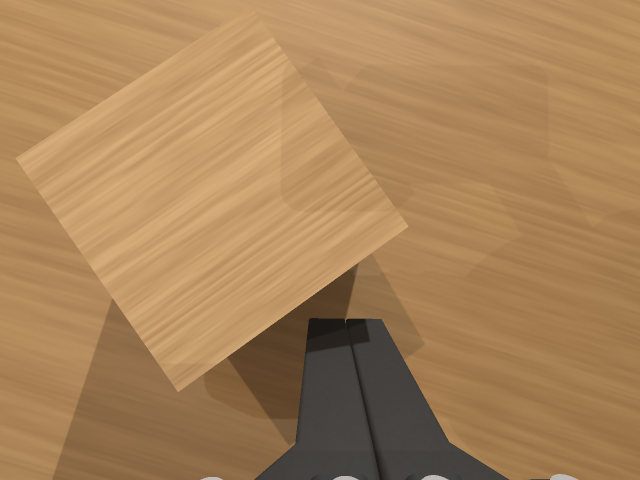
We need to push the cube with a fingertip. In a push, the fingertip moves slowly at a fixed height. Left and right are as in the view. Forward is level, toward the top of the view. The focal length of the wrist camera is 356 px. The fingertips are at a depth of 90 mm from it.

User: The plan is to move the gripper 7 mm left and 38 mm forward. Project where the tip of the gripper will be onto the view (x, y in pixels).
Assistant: (314, 209)

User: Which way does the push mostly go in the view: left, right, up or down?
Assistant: up

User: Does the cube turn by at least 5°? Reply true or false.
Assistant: true

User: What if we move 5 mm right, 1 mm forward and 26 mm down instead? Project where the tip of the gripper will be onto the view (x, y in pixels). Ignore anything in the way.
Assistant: (349, 336)

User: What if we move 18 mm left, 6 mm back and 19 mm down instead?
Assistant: (279, 364)

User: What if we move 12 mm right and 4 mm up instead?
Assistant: (393, 366)

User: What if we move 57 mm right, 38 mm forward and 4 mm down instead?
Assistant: (548, 216)
